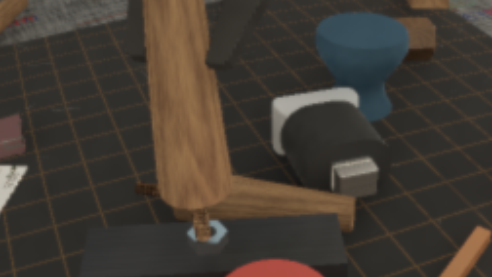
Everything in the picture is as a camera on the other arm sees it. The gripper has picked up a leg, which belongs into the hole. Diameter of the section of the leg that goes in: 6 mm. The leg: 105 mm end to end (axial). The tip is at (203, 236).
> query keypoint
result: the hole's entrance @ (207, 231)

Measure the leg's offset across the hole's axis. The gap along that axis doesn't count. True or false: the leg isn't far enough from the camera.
True
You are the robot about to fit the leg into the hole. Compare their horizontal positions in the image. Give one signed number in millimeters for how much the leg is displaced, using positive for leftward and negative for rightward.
+1.6 mm
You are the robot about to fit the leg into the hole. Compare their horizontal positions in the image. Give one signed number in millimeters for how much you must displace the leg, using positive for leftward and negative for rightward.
-1.6 mm
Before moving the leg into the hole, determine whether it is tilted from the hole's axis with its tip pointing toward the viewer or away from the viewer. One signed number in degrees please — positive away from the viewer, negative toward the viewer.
1
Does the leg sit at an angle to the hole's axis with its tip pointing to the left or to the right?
right
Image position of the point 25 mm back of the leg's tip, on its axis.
(195, 181)
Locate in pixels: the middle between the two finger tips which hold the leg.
(176, 62)
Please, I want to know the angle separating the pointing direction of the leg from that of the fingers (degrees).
53°
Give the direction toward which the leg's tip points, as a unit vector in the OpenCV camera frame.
[-0.02, 0.76, 0.65]
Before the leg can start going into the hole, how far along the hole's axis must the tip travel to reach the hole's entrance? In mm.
0.9 mm
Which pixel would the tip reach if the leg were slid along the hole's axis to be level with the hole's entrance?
(203, 238)
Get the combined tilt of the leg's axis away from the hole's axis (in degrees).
2°
